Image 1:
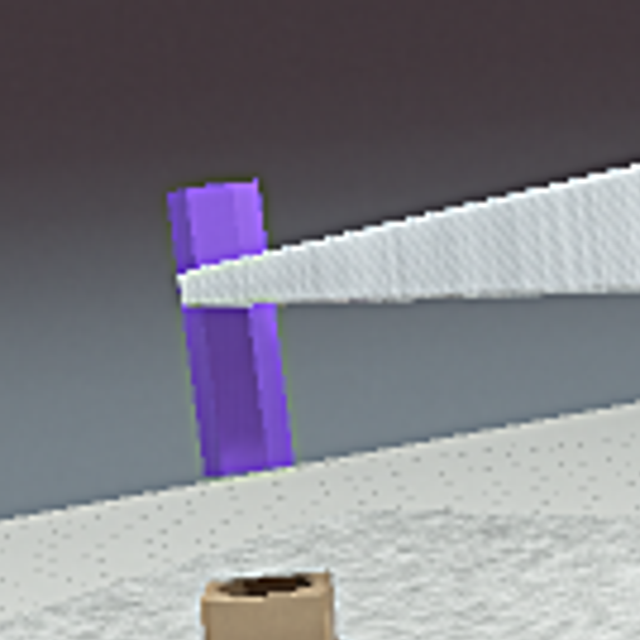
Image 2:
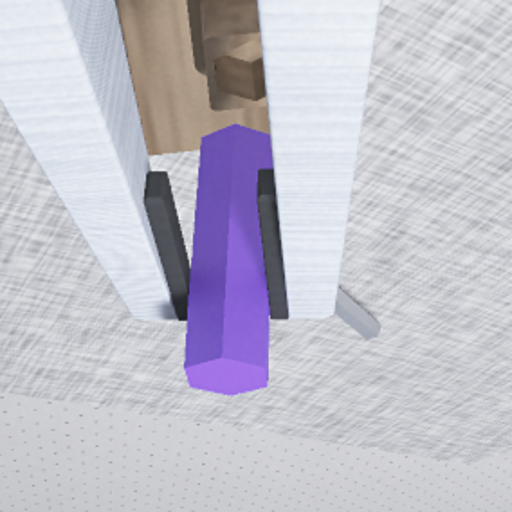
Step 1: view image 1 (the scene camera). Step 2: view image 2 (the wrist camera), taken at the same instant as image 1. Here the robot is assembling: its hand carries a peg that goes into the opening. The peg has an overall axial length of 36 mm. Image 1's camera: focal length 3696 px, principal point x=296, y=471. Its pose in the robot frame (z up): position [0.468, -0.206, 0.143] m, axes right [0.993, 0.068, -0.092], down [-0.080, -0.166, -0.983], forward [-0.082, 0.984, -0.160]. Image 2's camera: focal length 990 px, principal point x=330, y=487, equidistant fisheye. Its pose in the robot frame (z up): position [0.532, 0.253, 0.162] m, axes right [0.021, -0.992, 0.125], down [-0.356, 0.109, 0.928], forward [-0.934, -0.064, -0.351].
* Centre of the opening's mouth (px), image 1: x=266, y=586
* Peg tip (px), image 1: x=249, y=470
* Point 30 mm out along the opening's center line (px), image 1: x=243, y=349
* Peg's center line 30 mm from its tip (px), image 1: x=218, y=233
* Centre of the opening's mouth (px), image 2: x=254, y=71
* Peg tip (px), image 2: x=238, y=148
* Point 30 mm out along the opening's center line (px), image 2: x=272, y=230
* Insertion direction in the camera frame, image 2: [-0.12, -0.93, 0.35]
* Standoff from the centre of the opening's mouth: 14.2 mm
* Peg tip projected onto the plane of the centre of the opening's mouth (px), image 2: x=231, y=78
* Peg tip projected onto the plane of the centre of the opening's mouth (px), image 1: x=259, y=581

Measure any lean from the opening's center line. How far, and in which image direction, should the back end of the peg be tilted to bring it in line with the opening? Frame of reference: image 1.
2° to the right

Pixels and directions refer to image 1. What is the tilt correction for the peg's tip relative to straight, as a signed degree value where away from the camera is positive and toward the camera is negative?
+7°

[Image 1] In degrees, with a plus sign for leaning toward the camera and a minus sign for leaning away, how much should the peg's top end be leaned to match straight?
+7°

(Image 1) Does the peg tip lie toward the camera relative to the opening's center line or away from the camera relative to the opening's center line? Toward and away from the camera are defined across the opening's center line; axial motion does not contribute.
Away

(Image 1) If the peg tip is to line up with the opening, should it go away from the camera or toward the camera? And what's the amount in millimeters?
Toward, 3.5 mm
